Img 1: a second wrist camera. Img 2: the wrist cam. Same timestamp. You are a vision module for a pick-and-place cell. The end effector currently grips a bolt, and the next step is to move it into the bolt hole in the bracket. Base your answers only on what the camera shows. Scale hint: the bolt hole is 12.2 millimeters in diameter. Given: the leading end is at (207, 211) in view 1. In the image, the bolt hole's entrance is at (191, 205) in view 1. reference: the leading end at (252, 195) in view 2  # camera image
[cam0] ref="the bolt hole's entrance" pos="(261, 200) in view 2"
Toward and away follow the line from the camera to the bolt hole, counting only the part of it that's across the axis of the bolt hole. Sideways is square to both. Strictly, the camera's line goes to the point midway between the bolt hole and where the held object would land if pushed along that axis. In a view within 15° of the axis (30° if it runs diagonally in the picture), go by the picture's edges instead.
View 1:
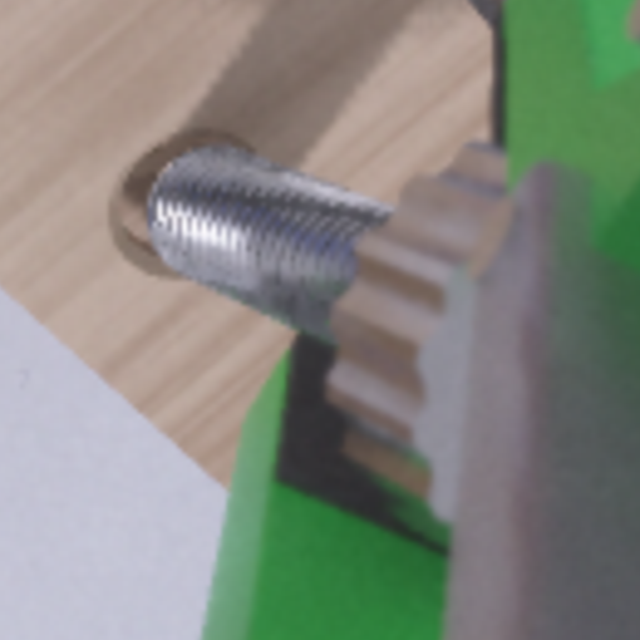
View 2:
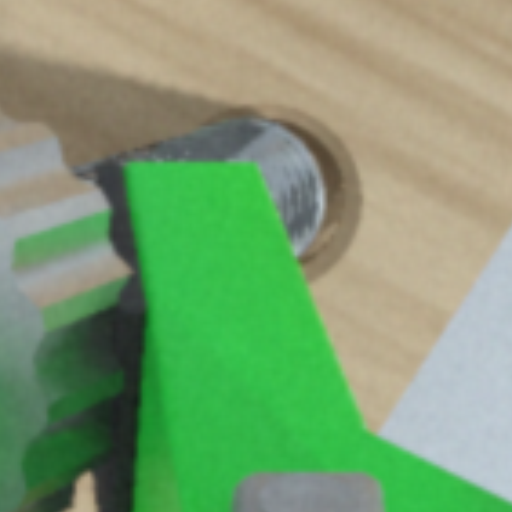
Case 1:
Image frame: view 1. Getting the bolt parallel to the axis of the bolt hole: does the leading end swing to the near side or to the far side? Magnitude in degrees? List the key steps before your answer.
Leading end at (207, 211)
30 mm back along its center line: (368, 279)
If it were straight, that would be at (316, 395)
The difference has a component of 61.1 px to the near side
At about 10.58 px/mm, that's 61.1 / 10.58 = 5.8 mm
Its rear end leans asin(5.8 / 30) = 11° that way, so its leading end points to the far side
Final answer: Near side, 11 deg
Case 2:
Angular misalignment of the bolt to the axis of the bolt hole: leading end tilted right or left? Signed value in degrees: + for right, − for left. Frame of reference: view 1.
-15
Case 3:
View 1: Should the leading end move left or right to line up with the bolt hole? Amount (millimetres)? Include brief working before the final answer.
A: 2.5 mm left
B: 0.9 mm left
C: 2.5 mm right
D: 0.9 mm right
Leading end at (207, 211), bolt hole at (191, 205)
Gap along the axis ≈ 1.9 mm
Pushed straight in, it lands at (201, 201)
Its miss has a component of 10.7 px right
Scale that way ≈ 11.54 px/mm
Offset = 10.7 / 11.54 = 0.9 mm
Final answer: B
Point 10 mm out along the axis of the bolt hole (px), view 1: (223, 261)
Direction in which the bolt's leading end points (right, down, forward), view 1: [-0.49, -0.20, 0.85]
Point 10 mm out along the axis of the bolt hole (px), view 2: (254, 225)
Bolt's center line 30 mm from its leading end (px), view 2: (77, 258)
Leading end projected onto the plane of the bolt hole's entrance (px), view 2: (253, 191)
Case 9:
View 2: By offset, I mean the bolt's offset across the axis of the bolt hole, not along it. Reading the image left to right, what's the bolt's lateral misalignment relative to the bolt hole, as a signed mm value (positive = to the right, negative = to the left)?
-0.6 mm
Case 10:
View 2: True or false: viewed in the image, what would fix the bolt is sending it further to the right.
True
